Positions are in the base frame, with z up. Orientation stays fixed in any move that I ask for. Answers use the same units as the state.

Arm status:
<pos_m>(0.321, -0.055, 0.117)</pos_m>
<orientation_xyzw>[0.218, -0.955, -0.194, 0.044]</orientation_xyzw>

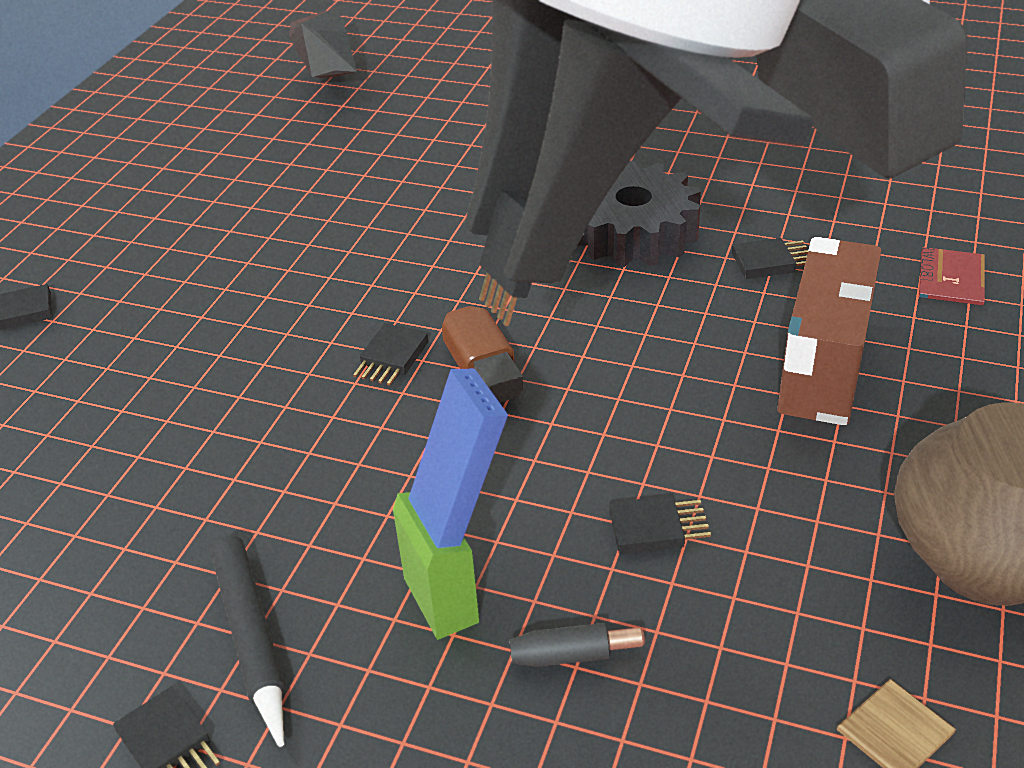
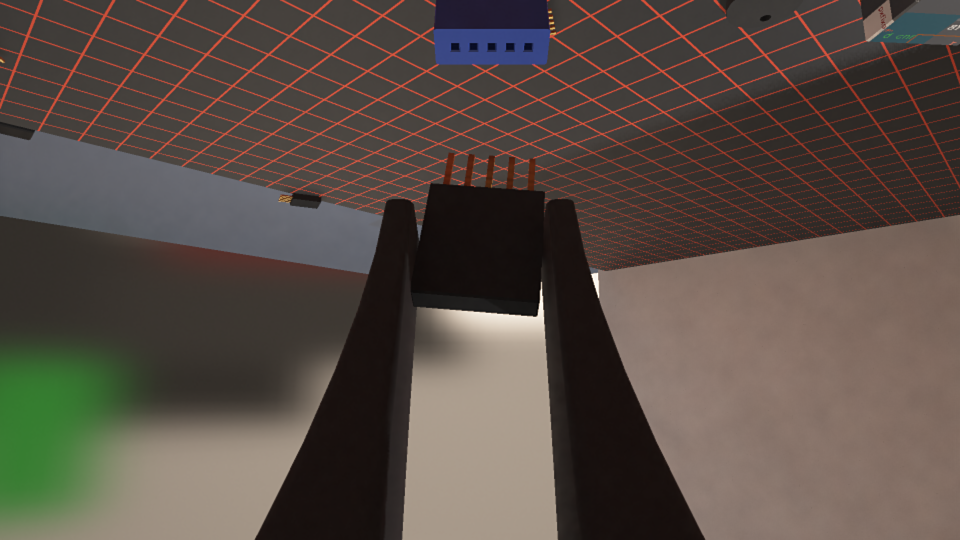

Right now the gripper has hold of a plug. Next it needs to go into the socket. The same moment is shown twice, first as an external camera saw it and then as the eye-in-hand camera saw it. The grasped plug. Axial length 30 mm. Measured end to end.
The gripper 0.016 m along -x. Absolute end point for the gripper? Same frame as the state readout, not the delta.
(0.305, -0.055, 0.117)
